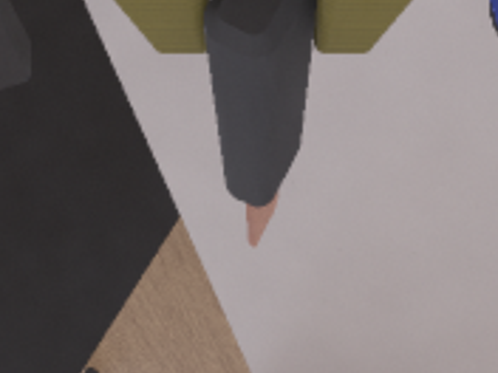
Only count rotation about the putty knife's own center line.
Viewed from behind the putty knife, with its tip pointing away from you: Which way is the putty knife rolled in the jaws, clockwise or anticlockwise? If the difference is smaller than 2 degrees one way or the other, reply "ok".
clockwise
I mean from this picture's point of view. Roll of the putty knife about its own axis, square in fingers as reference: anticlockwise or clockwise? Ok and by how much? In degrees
clockwise, 27 degrees
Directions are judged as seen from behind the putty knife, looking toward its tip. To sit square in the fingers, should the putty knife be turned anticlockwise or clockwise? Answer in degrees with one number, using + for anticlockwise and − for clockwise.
27
